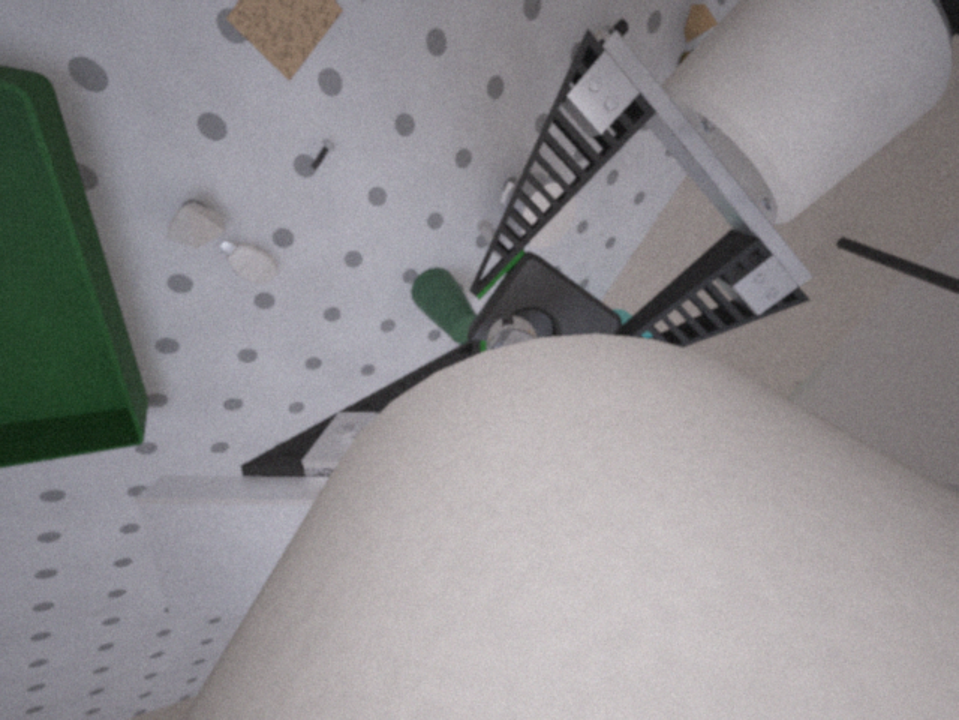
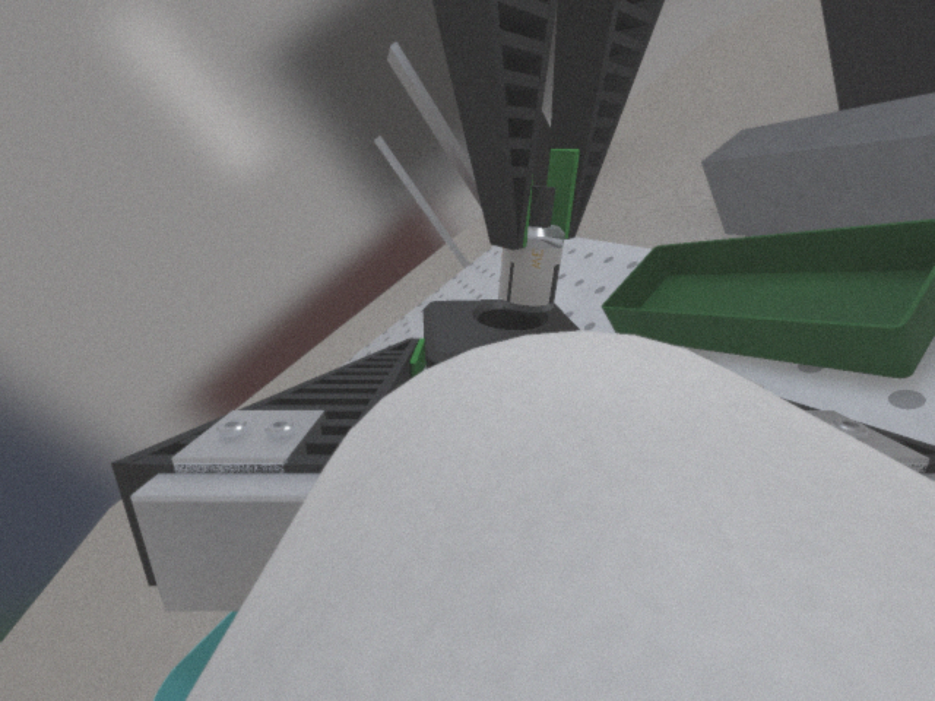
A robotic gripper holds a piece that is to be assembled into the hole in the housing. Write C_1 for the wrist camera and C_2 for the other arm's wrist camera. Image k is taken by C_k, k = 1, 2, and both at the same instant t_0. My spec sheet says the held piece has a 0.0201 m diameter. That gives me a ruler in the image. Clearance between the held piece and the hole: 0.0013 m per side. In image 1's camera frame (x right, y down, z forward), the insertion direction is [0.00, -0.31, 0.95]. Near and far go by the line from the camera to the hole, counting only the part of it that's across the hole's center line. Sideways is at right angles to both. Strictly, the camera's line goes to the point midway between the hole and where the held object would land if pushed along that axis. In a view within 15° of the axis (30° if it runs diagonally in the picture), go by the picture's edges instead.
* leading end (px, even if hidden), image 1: (511, 337)
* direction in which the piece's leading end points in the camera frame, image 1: [0.05, -0.32, 0.95]
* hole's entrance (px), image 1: (530, 337)
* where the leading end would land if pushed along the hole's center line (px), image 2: (524, 309)
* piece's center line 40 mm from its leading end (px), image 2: (539, 189)
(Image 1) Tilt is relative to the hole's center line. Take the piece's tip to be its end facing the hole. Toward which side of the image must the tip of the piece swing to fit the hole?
Left
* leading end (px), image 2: (524, 308)
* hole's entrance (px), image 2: (509, 314)
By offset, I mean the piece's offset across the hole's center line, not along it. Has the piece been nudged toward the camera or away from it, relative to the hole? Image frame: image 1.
Toward it
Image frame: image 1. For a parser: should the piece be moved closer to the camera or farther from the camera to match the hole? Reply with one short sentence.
It should be moved farther from the camera.
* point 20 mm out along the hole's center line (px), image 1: (536, 351)
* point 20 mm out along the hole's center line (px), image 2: (514, 258)
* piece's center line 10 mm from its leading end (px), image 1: (512, 344)
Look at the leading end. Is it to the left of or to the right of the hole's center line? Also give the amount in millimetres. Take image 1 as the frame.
left, 7.5 mm
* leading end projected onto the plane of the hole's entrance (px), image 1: (511, 337)
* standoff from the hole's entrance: 0.6 mm
